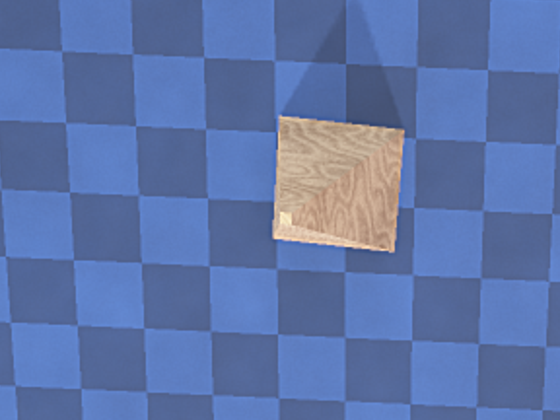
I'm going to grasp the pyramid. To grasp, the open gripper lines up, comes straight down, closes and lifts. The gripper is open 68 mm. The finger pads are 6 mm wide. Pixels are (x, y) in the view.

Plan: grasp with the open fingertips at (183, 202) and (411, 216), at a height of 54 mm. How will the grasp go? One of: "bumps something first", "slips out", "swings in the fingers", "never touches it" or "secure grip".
secure grip
